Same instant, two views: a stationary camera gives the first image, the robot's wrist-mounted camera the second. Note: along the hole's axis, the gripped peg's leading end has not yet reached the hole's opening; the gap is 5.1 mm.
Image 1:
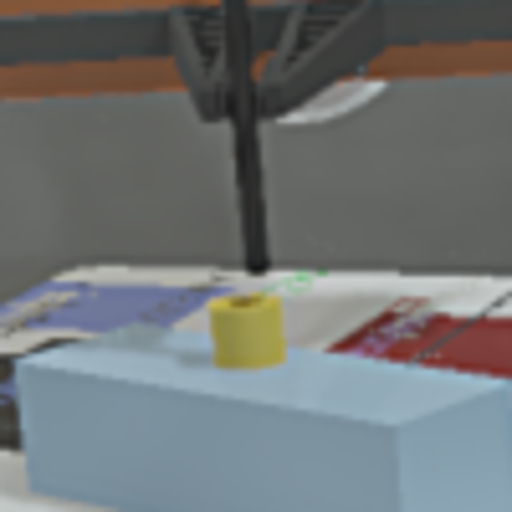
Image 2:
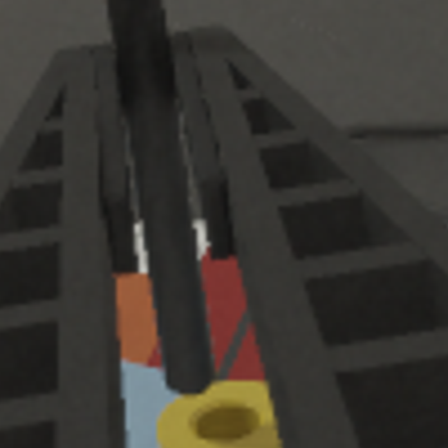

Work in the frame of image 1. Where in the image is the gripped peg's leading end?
[258, 275]
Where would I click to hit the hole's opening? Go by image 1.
[244, 301]
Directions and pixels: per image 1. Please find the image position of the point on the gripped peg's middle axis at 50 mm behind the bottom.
[236, 24]
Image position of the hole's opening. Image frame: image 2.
[226, 419]
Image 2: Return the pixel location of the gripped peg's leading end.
[192, 386]
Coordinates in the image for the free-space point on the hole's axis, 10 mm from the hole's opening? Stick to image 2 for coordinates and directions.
[213, 333]
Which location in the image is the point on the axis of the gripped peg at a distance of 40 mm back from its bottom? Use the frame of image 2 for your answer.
[138, 27]
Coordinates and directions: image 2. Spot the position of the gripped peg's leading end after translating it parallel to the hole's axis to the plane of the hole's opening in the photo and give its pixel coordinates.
[198, 430]
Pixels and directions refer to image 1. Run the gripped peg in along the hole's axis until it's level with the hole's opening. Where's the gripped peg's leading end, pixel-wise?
[260, 299]
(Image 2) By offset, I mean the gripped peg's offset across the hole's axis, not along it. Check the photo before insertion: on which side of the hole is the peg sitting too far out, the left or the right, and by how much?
The left, 3.1 mm
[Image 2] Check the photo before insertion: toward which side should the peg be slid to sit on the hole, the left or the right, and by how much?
The right, 3.1 mm
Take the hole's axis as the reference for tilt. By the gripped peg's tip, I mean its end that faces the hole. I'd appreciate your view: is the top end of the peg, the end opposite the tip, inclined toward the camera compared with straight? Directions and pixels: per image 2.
Yes
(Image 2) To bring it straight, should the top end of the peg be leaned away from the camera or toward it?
Lean it 3 degrees away from the camera.
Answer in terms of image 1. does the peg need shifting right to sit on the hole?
no
